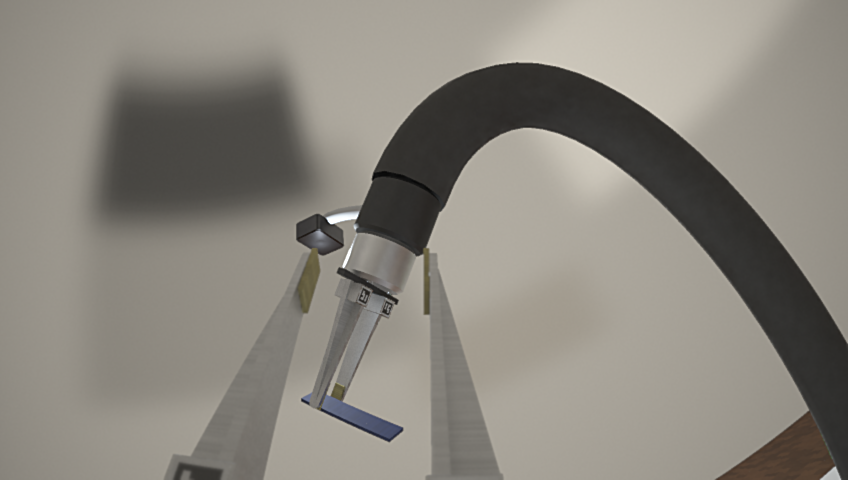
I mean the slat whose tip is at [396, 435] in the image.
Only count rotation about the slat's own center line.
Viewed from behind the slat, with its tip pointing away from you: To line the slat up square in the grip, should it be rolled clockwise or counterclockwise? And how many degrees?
Counterclockwise, 29°
